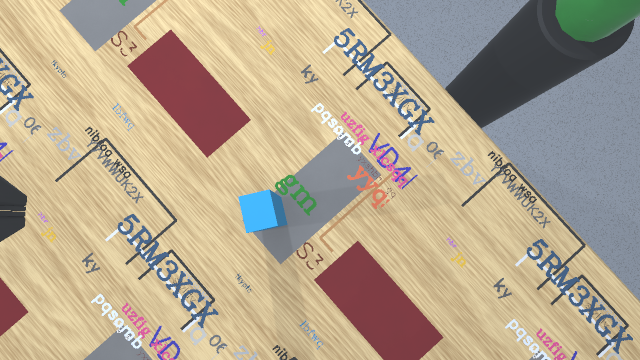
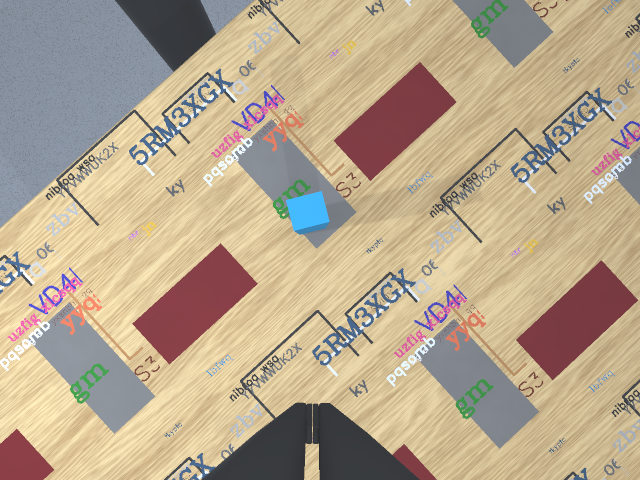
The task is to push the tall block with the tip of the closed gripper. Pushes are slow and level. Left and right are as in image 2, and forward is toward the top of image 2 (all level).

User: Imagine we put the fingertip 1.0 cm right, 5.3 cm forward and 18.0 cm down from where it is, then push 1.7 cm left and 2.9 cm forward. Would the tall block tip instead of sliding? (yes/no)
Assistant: yes
